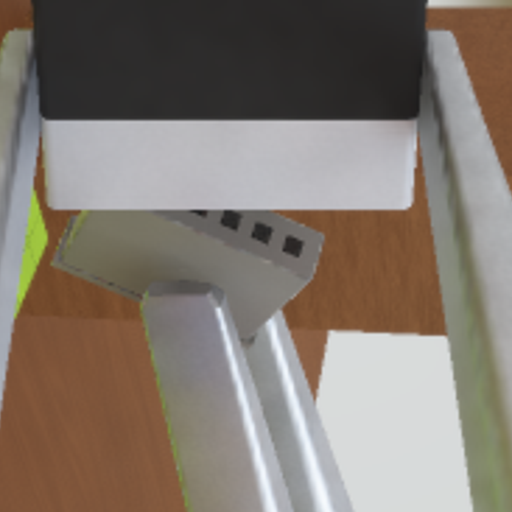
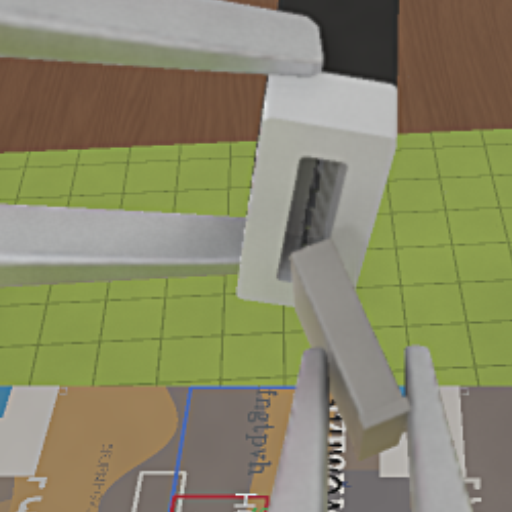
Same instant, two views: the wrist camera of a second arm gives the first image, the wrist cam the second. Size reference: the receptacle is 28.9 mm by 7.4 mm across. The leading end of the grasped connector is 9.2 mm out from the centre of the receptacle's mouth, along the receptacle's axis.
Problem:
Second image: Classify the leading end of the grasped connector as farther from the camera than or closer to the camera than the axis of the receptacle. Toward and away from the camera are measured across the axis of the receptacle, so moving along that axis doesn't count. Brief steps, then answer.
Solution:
The second image: leading end at (311, 275), receptacle at (309, 225)
The first image: leading end at (215, 212), receptacle at (229, 157)
Let g be the gap along the axis, d the offset away from the second image's camera, and s the offset to the right in the second image
s ≈ 0.9 mm
In the second image it looks 7.8 mm out along the axis: 0.72 g + 0.7 d = 7.8
In the first image it looks -1.7 mm across the axis (right is positive): -1.0 d + 0.1 s = -1.7
Solving: g = 9.1 mm, d = 1.8 mm
Answer: farther
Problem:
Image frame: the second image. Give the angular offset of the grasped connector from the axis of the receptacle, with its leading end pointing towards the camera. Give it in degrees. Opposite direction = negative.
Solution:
22
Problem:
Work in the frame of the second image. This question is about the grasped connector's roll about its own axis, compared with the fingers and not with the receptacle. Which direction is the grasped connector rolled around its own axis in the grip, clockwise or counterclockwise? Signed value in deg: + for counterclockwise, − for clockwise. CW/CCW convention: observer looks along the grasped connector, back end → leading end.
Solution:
-3
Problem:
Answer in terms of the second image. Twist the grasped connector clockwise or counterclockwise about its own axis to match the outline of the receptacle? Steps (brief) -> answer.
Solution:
Across its leading end, its midline runs from (291, 283) to (331, 268)
Matched to the receptacle, that would run from (292, 281) to (330, 269)
So it's rolled about 14° counterclockwise
Answer: clockwise
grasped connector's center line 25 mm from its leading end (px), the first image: (164, 277)
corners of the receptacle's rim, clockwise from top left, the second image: (300, 155), (348, 163), (318, 286), (275, 280)
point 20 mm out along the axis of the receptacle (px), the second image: (301, 321)
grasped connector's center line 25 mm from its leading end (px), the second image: (374, 420)
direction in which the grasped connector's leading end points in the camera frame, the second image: [-0.39, -0.89, 0.22]
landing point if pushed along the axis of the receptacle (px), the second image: (315, 233)
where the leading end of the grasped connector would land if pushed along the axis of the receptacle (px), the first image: (215, 151)
